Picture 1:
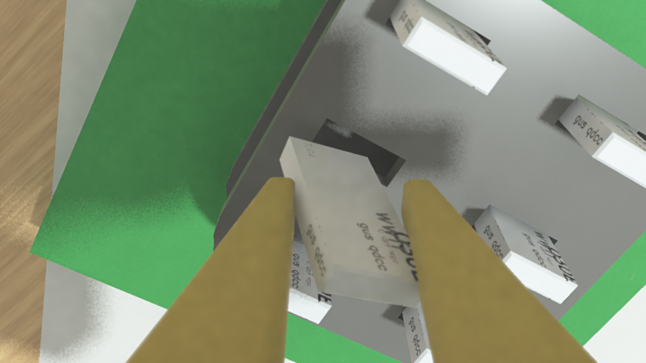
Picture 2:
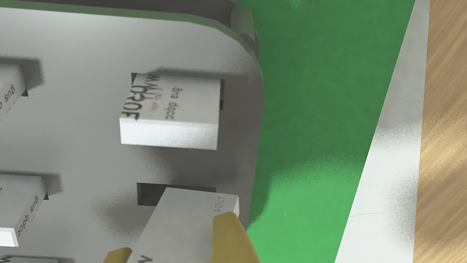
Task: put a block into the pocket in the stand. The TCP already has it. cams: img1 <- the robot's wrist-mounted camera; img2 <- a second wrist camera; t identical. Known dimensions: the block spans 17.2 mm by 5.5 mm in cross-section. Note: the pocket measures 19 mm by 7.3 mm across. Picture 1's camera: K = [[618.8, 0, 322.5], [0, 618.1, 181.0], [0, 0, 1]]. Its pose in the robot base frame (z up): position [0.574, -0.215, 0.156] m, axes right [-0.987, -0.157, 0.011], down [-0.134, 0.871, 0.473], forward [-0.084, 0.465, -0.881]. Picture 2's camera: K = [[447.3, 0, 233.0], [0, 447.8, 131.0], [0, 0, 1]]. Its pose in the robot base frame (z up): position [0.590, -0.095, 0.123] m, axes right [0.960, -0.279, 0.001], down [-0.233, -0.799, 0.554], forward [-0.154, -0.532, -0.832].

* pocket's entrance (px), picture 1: [357, 153]
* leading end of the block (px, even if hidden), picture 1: [323, 157]
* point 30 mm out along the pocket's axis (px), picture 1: [369, 233]
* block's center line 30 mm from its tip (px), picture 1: [362, 252]
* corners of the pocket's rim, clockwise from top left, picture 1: [326, 118], [406, 160], [387, 187], [308, 147]
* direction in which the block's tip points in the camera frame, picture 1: [-0.21, -0.54, 0.81]
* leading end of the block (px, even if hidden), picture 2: [203, 198]
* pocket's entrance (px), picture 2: [176, 196]
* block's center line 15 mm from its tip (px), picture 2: [183, 246]
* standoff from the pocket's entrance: 3 mm
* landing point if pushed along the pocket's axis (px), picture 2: [204, 189]
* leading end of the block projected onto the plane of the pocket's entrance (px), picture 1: [323, 150]
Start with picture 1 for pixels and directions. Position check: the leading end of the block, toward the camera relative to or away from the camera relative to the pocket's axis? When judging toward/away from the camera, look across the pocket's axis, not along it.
toward
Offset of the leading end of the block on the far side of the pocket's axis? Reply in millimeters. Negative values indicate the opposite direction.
-1
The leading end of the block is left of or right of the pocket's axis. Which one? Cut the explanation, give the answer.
left
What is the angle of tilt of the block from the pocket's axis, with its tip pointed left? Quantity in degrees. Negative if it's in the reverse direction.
10.8
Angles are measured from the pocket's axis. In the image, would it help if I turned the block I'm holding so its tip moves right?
Yes
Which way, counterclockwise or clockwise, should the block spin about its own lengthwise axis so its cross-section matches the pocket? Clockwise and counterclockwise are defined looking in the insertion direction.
clockwise
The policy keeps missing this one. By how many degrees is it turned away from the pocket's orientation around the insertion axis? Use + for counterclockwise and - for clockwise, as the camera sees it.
7.3°
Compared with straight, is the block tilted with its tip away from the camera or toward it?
It's tilted with its tip toward the camera.
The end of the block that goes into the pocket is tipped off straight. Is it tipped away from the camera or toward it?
toward
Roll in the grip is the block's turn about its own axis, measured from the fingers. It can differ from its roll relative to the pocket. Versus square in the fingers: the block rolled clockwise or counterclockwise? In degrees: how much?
clockwise, 22.2°
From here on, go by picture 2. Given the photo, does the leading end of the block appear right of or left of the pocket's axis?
right
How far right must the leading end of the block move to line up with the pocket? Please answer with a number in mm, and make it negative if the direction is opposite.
-6
